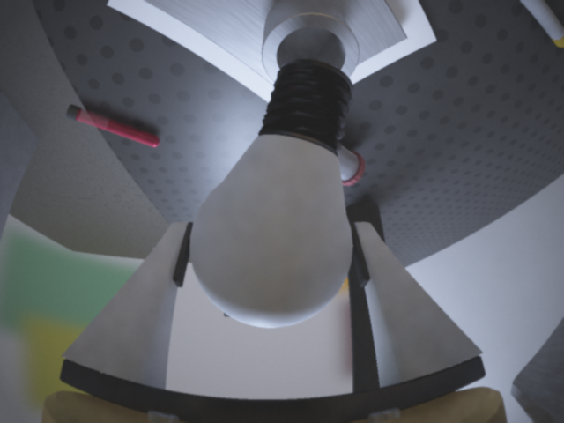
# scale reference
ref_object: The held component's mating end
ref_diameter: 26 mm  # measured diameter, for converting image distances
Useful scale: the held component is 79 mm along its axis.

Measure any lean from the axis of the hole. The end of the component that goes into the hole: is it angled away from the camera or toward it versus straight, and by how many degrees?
Toward the camera, 21°
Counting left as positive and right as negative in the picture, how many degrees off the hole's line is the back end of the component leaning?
22°
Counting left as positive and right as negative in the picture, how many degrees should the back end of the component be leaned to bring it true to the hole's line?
-22°
